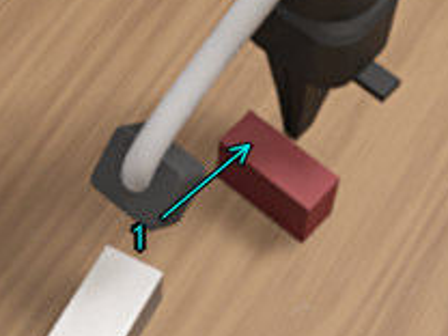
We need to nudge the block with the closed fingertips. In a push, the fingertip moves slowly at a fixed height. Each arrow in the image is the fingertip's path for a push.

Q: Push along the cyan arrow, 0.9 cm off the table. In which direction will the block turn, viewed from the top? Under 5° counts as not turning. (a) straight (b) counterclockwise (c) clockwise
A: c
